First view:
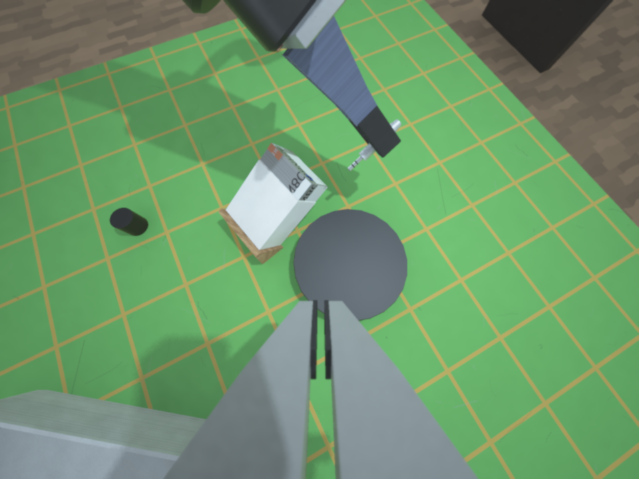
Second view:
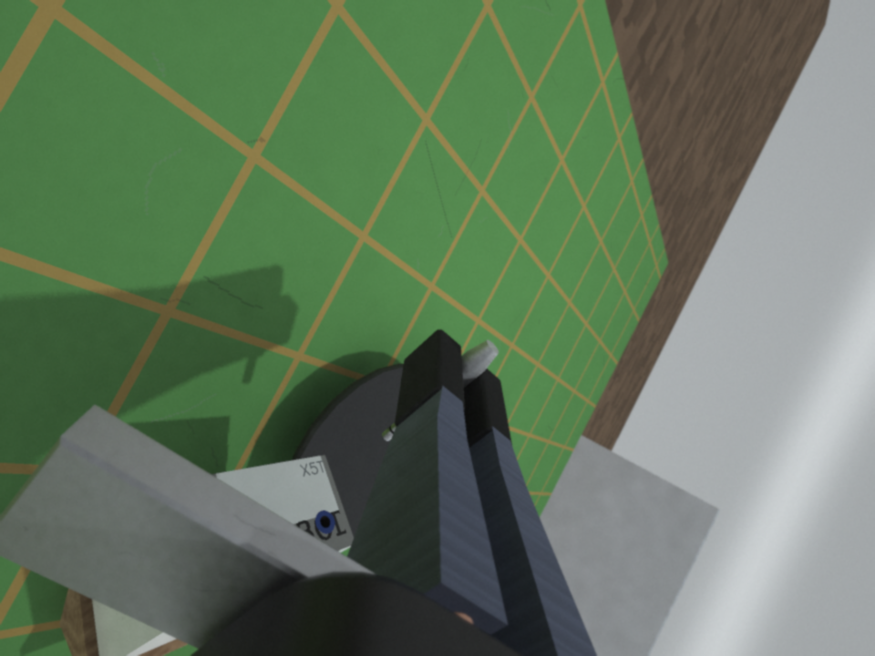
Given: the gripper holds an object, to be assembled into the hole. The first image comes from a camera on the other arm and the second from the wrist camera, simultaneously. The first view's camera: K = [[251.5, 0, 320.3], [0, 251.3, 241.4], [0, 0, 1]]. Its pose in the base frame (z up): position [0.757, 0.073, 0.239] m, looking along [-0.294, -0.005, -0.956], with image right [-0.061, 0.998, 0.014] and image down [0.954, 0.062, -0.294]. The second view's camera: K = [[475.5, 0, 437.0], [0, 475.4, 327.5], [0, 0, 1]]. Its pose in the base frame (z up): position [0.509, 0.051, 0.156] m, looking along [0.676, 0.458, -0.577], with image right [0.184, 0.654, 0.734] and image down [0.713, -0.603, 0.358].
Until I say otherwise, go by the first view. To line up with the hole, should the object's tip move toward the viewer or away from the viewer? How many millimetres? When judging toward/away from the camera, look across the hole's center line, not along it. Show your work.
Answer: The first view: leading end at [348, 170], hole at [309, 177]
The second view: leading end at [384, 437], hole at [325, 521]
Let g be the gap along the axis, d the offset away from the first view's camera, and s the offset to the right in the first view
s ≈ 20.5 mm
In the first view it looks 24.4 mm out along the axis: 0.97 g + 0.22 d - 0.01 s = 24.4
In the second view it looks -13.0 mm across the axis (down is positive): -0.98 d - 0.18 s = -13.0
Solving: g = 23.2 mm, d = 9.5 mm
Answer: 9.5 mm toward
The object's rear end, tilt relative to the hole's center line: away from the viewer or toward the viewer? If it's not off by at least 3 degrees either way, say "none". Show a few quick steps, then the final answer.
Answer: If it were straight, the object would be seen about 84° from end-on
It's seen about 88° from end-on
Its rear end leans 88 - 84 = 4° away from the viewer, so its leading end points toward the viewer
Answer: away
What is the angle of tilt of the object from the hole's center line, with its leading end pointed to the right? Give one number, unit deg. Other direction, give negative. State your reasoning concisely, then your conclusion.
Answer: Leading end at [348, 170]
30 mm back along its center line: [378, 142]
If it were straight, that would be at [375, 138]
The difference has a component of 4.6 px to the right
At about 1.31 px/mm, that's 4.6 / 1.31 = 3.5 mm
Its rear end leans asin(3.5 / 30) = 7° that way, so its leading end points to the left
Answer: -7
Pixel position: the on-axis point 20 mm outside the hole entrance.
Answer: [325, 156]
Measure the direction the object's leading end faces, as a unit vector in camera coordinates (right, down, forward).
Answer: [-0.72, 0.63, 0.30]
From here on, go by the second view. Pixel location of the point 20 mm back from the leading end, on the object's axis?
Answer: [425, 403]
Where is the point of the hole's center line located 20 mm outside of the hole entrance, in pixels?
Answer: [363, 497]
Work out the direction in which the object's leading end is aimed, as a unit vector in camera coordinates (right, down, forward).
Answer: [-0.69, 0.63, 0.34]
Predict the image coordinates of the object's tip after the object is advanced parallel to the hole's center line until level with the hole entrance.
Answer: [343, 466]
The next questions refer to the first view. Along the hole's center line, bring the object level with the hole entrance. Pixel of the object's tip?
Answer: [330, 191]
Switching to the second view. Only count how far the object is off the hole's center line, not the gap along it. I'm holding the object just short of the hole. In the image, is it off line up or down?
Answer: up
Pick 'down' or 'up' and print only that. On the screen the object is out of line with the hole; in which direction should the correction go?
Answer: down
